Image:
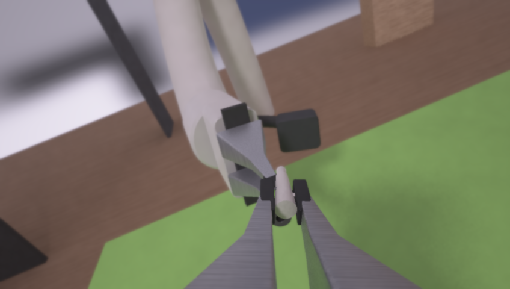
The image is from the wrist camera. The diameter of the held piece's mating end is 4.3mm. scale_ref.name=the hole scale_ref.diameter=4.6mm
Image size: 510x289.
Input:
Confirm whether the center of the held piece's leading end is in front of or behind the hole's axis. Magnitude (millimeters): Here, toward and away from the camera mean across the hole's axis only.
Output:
in front, 31 mm
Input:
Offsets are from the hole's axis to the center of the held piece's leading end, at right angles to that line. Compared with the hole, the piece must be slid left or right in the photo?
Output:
Left
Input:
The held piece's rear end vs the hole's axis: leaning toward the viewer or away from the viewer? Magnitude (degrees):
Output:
0°
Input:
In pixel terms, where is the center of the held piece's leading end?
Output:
(281, 170)
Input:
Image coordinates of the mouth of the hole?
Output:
(280, 218)
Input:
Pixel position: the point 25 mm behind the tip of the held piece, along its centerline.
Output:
(285, 205)
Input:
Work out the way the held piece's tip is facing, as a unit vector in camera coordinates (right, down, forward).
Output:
[0.03, -0.42, 0.91]
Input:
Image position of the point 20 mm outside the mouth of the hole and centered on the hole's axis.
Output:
(283, 249)
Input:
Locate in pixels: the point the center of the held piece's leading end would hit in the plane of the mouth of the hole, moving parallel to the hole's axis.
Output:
(280, 165)
